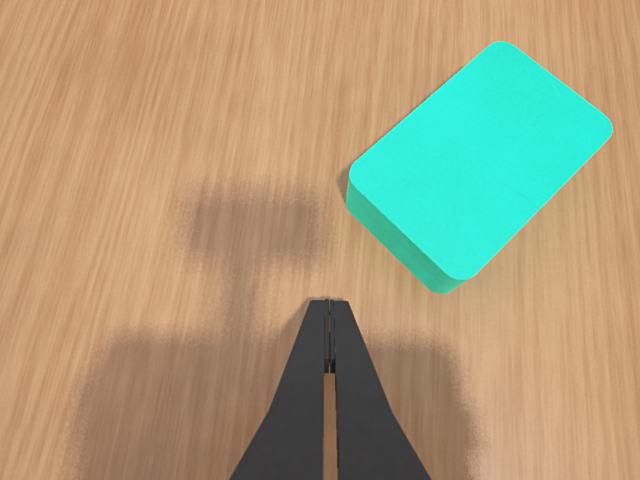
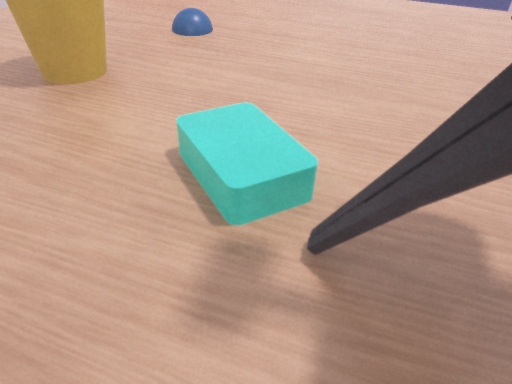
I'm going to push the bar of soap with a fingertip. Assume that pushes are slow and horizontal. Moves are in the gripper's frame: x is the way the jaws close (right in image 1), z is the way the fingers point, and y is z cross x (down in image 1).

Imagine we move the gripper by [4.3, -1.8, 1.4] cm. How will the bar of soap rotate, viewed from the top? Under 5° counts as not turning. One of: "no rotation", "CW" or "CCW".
CCW

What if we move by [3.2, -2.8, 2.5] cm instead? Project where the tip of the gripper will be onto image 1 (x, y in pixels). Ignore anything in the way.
[418, 203]
